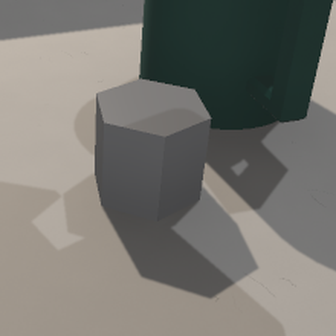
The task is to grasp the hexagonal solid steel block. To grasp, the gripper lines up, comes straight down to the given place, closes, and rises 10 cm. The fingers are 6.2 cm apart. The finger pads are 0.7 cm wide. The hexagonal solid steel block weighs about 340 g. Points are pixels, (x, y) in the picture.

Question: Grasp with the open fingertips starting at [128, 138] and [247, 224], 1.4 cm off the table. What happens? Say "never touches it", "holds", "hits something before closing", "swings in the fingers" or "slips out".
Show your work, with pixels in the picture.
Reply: Way in: a finger hits the hexagonal solid steel block at [133, 85].
Answer: hits something before closing
